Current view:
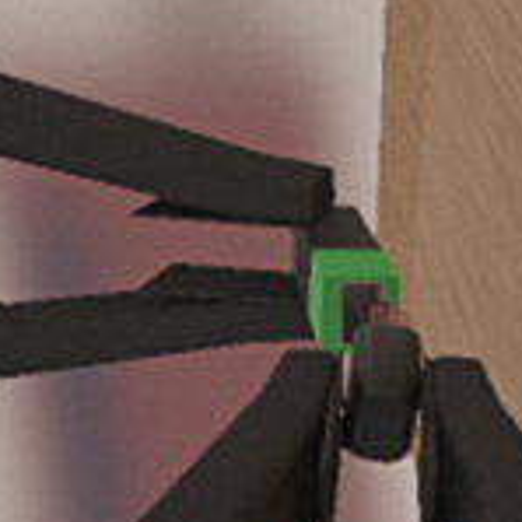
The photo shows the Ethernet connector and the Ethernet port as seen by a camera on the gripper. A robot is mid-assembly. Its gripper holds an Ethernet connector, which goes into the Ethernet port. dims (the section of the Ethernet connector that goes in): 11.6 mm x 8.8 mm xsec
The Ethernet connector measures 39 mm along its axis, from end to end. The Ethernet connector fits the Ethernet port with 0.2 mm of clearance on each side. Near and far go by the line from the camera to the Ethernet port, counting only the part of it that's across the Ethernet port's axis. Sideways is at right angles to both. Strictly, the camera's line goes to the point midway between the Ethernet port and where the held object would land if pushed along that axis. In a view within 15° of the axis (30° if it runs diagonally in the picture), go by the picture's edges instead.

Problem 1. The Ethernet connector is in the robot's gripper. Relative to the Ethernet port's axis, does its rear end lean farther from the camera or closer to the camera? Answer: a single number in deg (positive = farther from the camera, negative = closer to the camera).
-5
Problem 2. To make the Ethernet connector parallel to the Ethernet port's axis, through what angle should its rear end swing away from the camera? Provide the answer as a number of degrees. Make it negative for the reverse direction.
+5
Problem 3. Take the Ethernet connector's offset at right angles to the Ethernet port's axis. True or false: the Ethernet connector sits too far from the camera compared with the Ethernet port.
True
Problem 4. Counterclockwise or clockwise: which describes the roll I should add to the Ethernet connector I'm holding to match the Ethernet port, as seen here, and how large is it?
Counterclockwise, 7°.
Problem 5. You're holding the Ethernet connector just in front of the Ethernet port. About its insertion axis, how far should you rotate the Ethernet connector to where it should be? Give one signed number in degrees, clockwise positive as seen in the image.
-7°
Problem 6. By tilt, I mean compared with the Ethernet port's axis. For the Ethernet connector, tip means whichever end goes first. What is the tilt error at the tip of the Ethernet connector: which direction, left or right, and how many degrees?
Right, 10°
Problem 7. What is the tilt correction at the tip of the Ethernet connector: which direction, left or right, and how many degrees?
Left, 10°
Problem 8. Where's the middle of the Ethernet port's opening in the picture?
(360, 315)
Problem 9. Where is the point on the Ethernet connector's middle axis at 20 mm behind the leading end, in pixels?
(382, 379)
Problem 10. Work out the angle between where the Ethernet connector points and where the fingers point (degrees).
0
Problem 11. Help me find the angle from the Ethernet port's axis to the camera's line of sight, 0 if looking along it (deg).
22
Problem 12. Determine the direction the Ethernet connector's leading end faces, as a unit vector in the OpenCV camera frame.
[-0.07, -0.43, 0.90]
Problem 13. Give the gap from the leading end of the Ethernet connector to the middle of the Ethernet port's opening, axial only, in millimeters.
7.1
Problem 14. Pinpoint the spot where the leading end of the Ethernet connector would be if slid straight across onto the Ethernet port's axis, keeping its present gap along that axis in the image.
(366, 328)
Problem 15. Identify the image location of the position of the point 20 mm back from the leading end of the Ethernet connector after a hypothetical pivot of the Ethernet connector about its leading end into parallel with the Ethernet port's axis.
(406, 380)
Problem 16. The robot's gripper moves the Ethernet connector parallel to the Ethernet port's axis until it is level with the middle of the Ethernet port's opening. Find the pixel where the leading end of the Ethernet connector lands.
(377, 322)
